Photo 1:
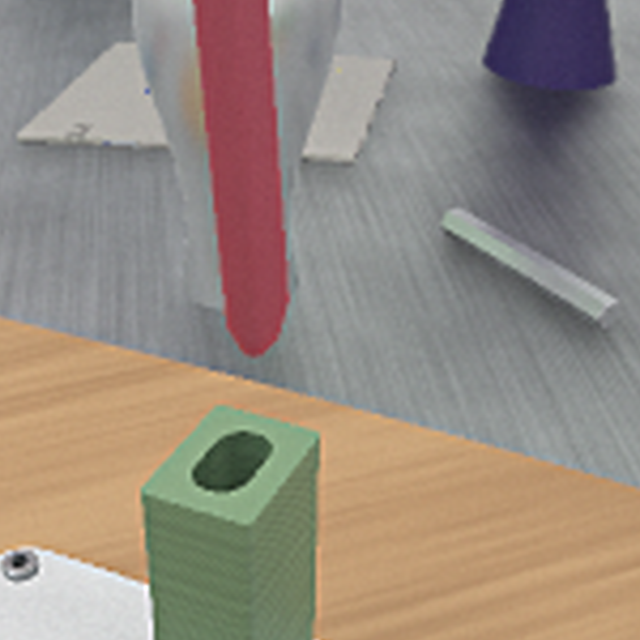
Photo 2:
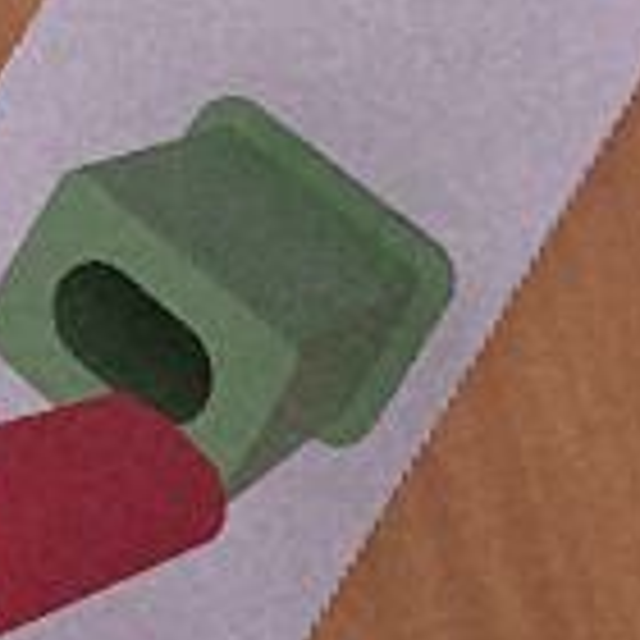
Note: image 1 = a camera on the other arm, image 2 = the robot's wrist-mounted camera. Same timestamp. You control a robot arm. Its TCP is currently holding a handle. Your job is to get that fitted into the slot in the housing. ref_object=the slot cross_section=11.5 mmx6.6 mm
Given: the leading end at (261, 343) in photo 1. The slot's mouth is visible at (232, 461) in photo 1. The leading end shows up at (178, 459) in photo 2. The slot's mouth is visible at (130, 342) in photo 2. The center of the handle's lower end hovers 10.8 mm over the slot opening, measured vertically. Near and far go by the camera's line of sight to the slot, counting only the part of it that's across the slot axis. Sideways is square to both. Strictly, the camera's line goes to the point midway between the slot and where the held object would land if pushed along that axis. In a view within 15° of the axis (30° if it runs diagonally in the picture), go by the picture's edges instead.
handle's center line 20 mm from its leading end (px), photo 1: (246, 177)
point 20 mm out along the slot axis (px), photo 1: (228, 300)
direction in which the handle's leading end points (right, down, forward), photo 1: [0.05, 0.72, 0.69]
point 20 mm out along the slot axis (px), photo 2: (18, 399)
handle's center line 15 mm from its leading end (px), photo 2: (83, 493)
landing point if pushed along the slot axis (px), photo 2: (230, 424)
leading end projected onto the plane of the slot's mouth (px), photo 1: (261, 424)

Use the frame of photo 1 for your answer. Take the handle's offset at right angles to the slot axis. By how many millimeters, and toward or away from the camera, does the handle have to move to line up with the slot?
6.8 mm toward the camera.

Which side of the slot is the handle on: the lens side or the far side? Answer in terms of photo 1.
the far side

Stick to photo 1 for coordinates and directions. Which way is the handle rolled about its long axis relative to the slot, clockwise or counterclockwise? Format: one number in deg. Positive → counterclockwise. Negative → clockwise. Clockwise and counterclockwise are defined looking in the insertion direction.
-2

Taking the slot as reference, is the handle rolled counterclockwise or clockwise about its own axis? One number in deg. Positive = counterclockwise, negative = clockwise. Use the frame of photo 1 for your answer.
-2

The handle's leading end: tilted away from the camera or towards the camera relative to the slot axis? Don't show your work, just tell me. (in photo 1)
away

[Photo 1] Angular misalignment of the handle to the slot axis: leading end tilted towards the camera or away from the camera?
away

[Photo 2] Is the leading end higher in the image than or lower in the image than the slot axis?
lower

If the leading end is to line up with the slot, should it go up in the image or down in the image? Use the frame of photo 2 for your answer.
up

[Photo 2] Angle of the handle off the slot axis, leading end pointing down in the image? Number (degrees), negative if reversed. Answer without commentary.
5

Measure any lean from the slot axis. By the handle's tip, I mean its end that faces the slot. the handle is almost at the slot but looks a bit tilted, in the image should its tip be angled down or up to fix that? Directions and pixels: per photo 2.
its tip should be angled up.
